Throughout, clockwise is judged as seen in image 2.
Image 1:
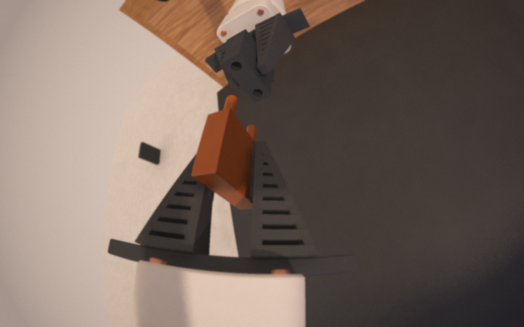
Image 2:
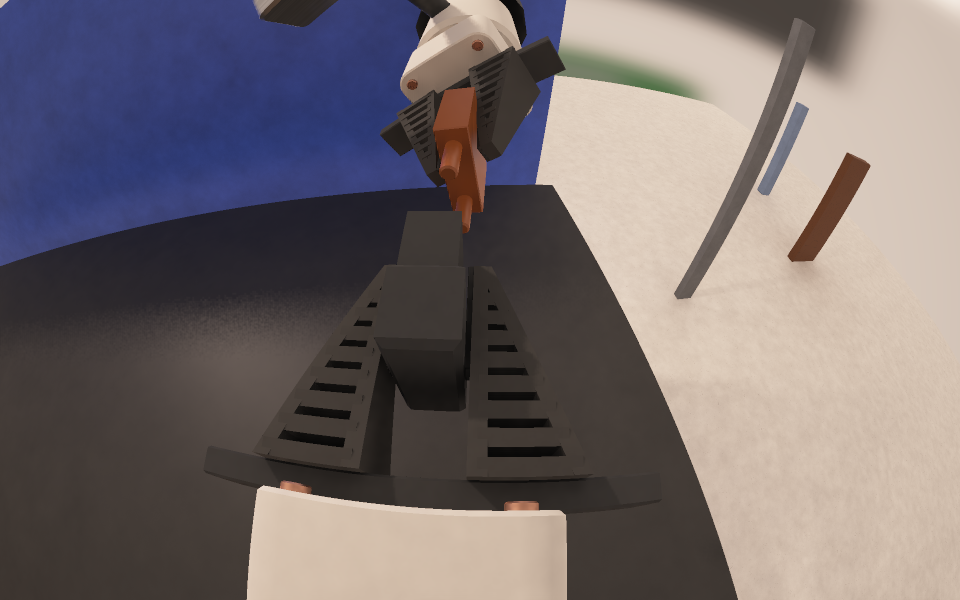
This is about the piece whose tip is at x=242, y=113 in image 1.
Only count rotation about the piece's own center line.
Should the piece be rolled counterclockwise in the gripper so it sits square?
yes
